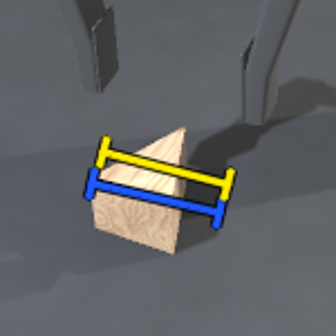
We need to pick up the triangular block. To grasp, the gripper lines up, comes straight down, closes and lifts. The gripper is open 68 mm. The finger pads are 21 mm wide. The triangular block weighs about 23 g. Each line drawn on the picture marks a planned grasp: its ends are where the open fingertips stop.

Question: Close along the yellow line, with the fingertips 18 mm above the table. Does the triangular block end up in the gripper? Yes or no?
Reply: Yes
